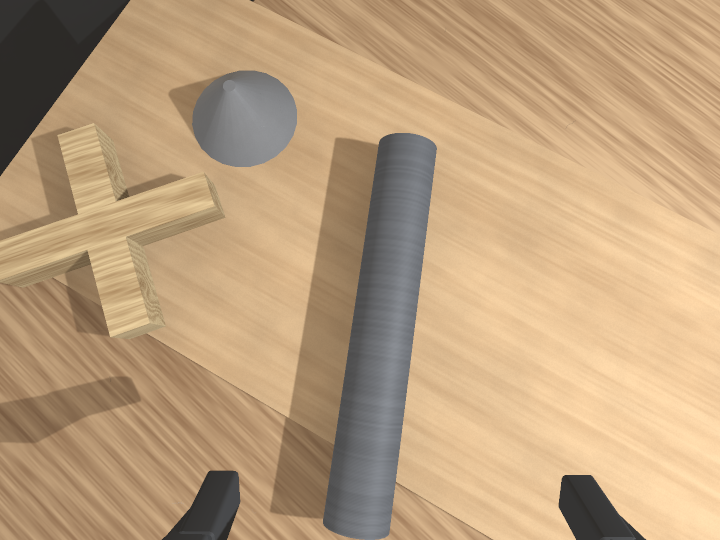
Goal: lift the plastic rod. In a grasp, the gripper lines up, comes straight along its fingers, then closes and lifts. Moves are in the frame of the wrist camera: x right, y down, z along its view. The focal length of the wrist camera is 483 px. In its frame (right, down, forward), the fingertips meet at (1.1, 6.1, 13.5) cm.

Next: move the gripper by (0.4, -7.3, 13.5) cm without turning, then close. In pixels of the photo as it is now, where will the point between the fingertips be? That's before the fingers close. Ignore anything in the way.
(387, 249)

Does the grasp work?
No.

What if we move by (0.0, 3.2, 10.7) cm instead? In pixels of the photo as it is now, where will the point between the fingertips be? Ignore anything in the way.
(381, 456)

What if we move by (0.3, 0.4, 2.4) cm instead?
(402, 468)

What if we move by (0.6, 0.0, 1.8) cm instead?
(414, 463)
